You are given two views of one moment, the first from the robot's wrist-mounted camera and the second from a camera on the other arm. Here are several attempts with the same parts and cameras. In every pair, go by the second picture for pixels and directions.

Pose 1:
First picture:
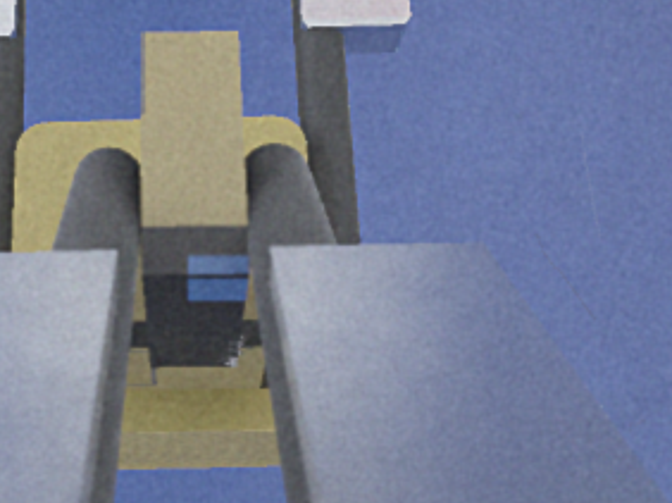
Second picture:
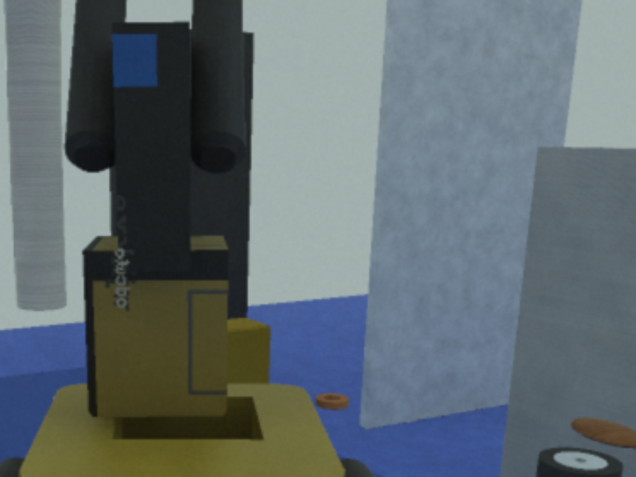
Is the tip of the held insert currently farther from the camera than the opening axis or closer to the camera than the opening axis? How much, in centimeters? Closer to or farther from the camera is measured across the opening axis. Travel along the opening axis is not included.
0.43 cm farther
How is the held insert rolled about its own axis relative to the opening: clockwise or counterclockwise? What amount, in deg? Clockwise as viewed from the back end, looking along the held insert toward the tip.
0.4° clockwise
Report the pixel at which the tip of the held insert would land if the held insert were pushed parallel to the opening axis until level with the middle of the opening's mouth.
x=159, y=409

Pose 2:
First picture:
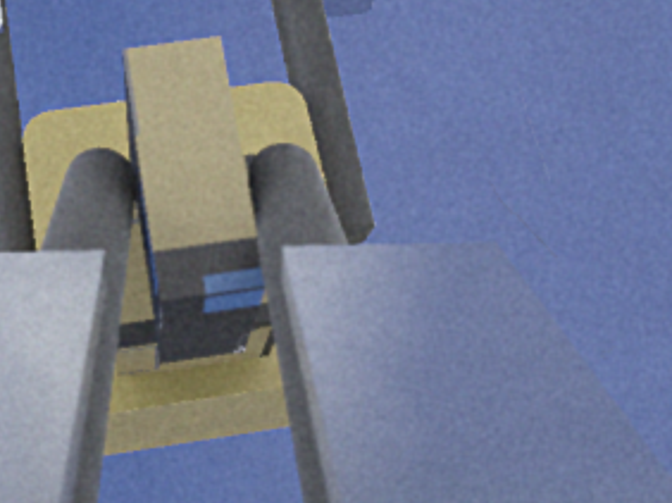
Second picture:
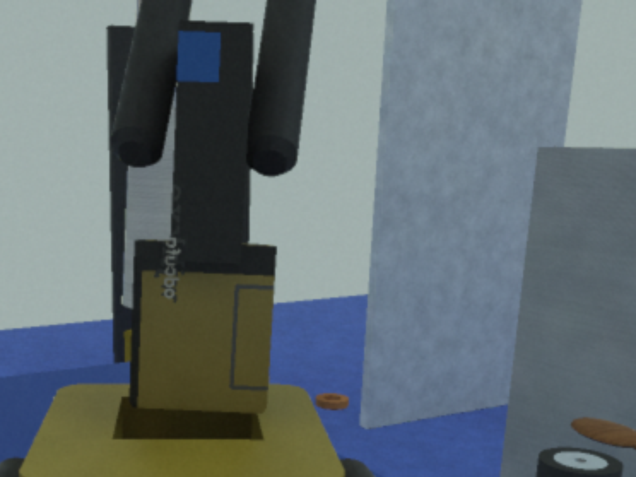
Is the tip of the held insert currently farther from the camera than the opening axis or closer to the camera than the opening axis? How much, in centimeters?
0.51 cm farther
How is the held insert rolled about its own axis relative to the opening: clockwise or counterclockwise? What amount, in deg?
0.7° clockwise
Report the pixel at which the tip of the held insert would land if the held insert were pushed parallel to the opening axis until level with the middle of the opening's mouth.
x=197, y=408
